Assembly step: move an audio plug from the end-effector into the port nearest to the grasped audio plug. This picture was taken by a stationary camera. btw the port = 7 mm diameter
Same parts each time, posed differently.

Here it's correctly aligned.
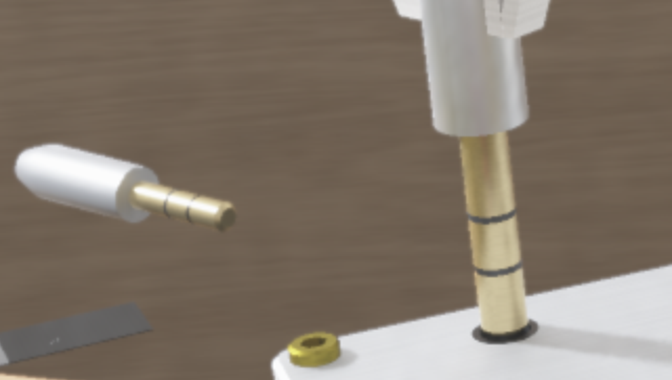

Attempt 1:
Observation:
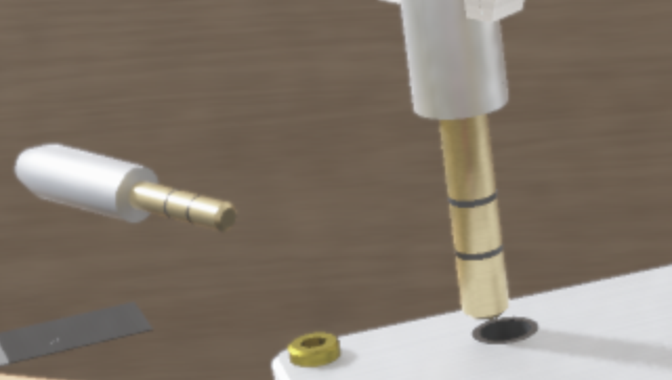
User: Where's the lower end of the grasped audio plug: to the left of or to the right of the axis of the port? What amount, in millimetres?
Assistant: 2.2 mm left

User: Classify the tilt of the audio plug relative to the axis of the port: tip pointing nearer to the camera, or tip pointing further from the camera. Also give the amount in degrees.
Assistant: 0°

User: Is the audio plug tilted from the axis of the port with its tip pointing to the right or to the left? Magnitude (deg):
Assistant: 0°

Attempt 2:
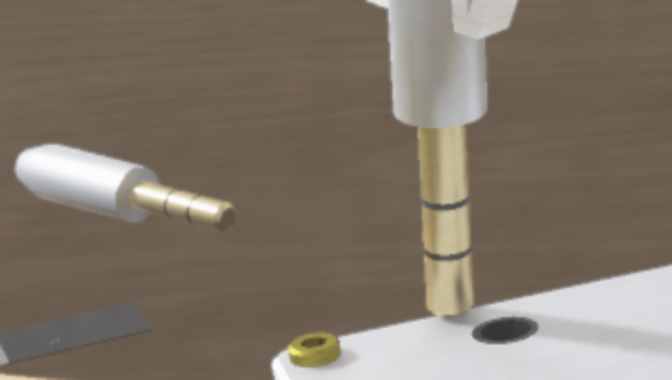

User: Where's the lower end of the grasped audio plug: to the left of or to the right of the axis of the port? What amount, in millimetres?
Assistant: 7.0 mm left

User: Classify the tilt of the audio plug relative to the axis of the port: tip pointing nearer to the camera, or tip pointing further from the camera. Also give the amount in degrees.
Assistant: 5° further

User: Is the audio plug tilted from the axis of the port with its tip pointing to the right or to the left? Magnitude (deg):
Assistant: 4° left

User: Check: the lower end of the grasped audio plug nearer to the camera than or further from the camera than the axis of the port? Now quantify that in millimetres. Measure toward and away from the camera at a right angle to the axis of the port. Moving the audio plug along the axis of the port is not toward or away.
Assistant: 8.5 mm further

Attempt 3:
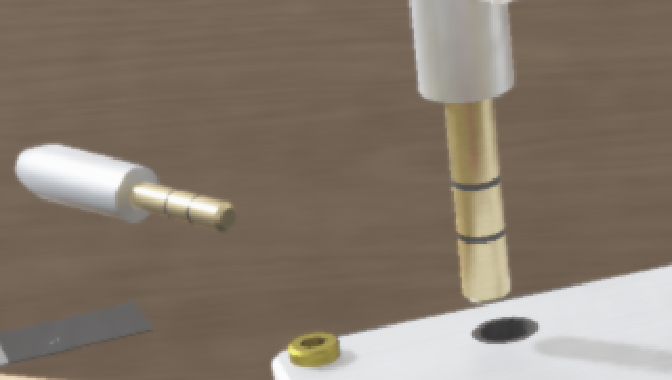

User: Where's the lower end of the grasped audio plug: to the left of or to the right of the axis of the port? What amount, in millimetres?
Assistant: 1.9 mm left

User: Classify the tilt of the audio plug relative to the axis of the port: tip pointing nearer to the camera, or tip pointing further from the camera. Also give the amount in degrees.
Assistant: 1° further

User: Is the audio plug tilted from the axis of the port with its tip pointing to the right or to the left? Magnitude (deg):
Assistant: 1° left

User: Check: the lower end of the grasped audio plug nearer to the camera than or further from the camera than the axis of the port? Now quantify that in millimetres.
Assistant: 1.4 mm nearer
